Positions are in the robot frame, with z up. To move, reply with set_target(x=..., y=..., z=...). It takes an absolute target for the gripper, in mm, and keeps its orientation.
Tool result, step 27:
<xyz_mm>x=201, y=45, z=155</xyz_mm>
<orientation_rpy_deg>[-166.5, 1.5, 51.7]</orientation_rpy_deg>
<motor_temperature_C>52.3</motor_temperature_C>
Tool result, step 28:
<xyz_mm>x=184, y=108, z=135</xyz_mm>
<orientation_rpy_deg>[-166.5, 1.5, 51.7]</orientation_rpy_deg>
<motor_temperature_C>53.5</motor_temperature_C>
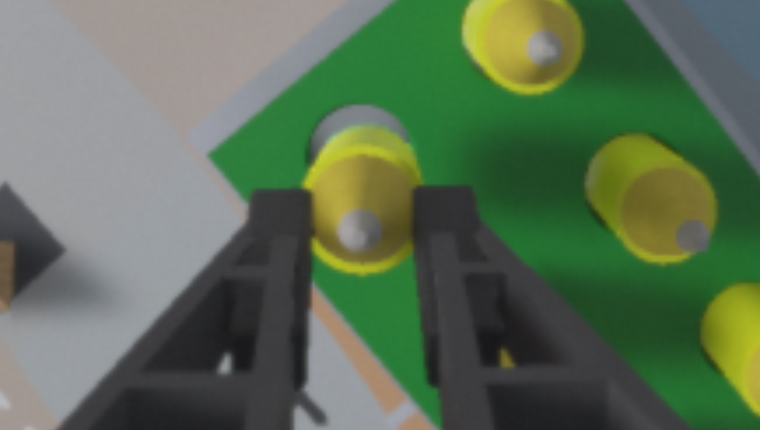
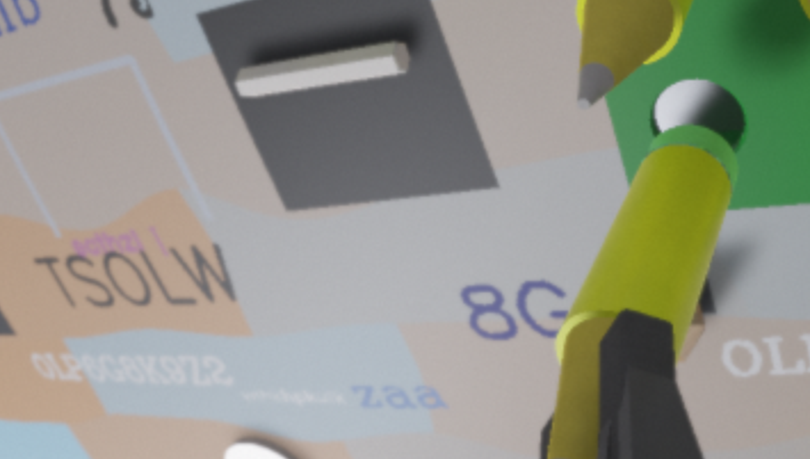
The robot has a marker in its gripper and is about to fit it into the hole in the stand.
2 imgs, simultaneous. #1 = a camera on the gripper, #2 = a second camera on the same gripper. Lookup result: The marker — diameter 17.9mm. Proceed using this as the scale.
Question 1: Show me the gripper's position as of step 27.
x=201, y=45, z=155
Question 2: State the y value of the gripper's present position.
108
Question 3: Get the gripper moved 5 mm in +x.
set_target(x=189, y=108, z=135)
